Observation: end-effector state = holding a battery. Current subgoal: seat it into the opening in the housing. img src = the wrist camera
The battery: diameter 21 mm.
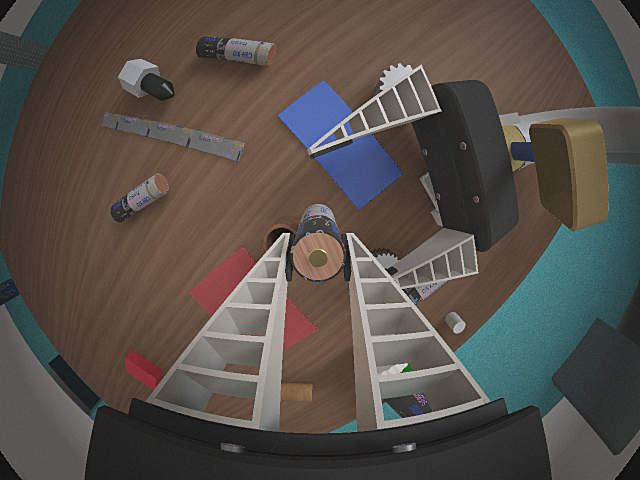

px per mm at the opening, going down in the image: 1.4
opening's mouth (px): (281, 243)
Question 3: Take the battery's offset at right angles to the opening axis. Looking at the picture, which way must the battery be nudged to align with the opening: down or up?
Down
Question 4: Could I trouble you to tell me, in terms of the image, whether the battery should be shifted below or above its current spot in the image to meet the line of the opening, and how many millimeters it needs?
Below, 16.6 mm
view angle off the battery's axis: 11°
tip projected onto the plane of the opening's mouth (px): (318, 219)
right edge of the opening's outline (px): (297, 243)
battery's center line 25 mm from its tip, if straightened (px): (318, 227)
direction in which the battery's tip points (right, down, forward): [0.00, -0.27, 0.96]
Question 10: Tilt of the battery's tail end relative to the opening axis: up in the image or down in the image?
down
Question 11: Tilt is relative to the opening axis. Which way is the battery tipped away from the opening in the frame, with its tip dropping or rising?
rising
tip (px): (318, 219)
